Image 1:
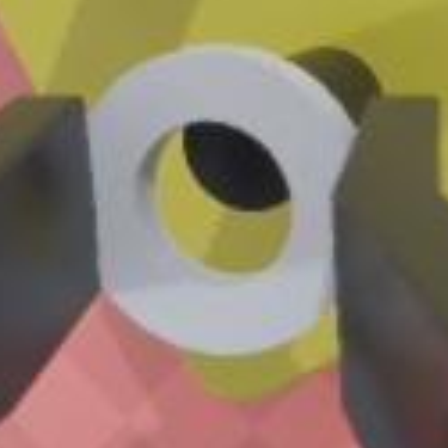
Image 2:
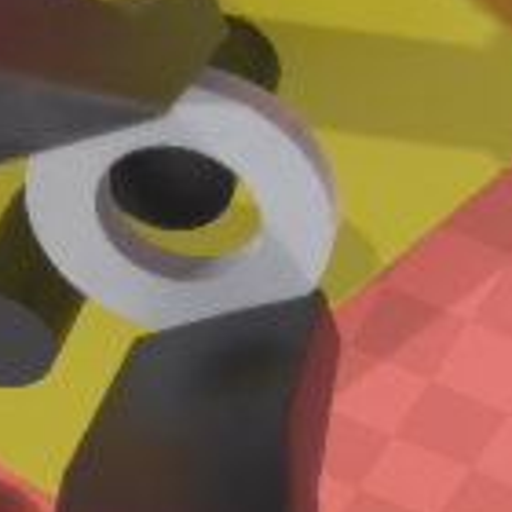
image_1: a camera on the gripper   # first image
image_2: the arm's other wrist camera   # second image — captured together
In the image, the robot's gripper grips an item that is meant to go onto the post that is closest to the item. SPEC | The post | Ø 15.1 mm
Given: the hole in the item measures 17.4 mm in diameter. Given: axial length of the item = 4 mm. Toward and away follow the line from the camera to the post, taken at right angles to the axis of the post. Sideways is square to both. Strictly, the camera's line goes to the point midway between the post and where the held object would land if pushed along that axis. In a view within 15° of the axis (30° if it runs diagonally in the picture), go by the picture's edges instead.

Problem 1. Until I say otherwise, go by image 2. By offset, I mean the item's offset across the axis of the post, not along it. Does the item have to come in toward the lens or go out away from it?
out
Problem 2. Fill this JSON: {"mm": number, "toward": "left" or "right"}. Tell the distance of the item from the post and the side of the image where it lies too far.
{"mm": 3.0, "toward": "right"}
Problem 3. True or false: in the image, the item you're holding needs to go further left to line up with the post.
True
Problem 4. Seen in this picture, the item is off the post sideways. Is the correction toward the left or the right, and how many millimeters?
Toward the left, 3.0 mm
